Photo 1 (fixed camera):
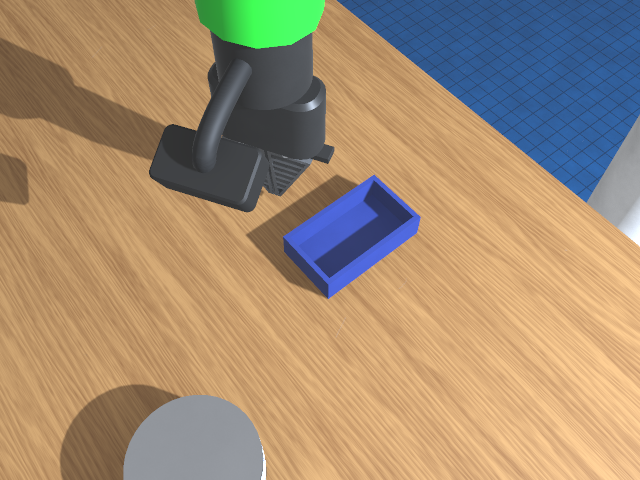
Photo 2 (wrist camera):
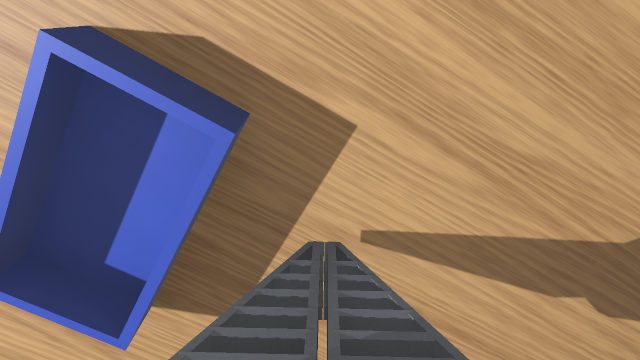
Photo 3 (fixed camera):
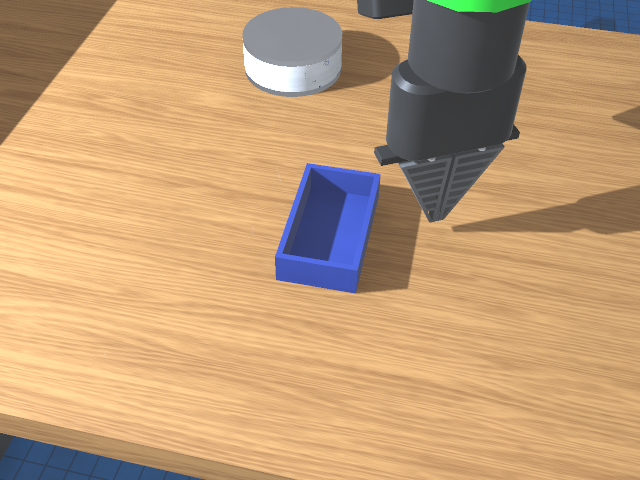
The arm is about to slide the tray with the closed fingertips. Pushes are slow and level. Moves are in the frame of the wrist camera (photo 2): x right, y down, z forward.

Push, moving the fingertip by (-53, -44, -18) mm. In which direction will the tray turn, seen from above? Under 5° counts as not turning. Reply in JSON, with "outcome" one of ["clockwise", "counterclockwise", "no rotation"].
{"outcome": "counterclockwise"}
